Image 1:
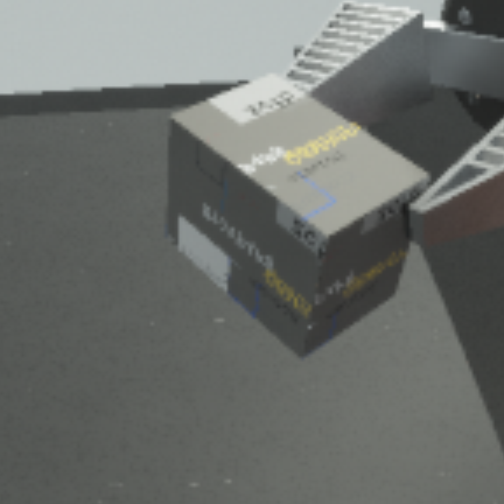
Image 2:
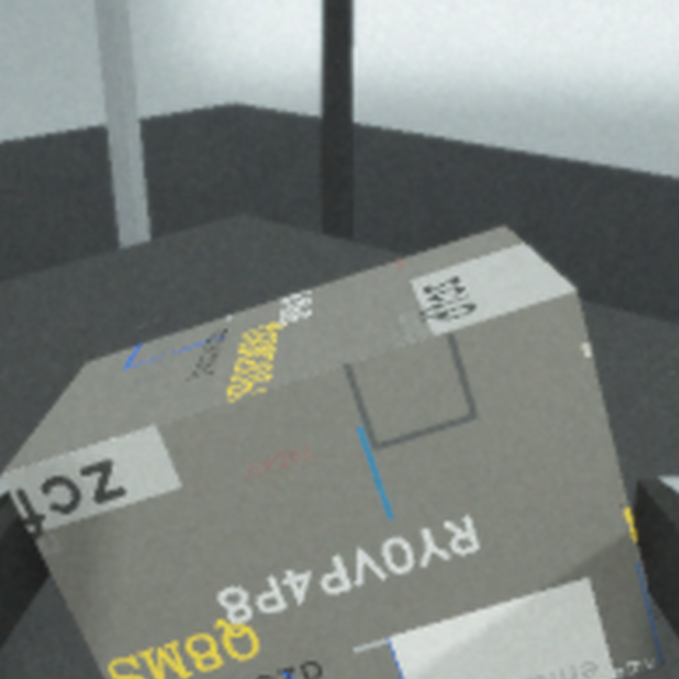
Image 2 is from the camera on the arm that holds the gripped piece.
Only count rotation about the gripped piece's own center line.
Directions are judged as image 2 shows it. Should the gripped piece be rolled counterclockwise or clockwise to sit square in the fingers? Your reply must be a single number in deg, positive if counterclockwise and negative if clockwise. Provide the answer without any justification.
-18
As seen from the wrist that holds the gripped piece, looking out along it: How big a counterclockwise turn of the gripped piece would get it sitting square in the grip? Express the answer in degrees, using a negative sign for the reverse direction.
-18
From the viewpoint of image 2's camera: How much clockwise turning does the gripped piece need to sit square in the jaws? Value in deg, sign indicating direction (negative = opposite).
18
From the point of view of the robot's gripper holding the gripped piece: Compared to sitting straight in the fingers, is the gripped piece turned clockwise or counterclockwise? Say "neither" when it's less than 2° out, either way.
Counterclockwise
